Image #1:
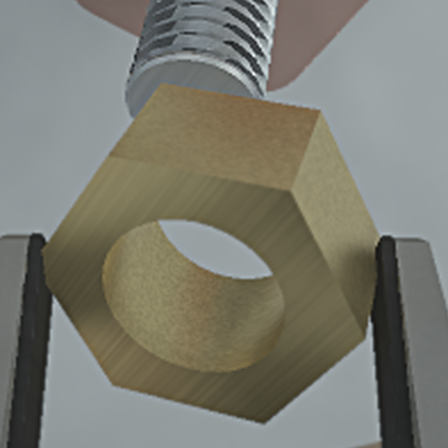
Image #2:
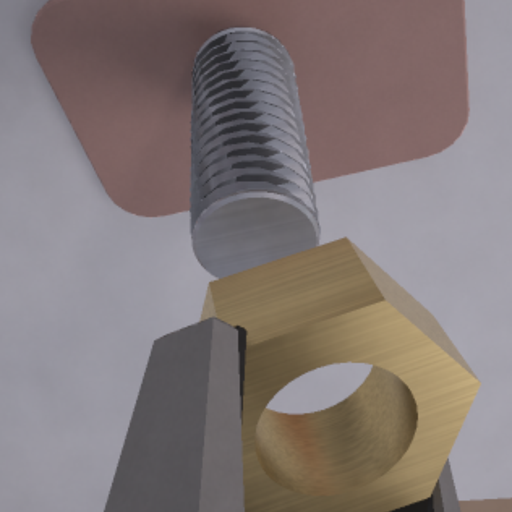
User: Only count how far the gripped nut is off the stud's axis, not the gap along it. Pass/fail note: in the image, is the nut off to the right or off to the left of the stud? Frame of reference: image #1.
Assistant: Off to the right
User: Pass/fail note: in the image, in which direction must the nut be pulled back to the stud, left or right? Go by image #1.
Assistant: Left
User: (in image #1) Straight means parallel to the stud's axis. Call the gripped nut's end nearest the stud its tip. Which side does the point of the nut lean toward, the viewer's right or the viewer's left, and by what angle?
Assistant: The viewer's right, 10°
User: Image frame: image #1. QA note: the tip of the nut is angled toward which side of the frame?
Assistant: Right
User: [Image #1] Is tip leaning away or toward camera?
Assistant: away
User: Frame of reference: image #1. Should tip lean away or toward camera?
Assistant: toward
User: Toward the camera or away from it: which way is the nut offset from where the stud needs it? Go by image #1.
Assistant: Toward
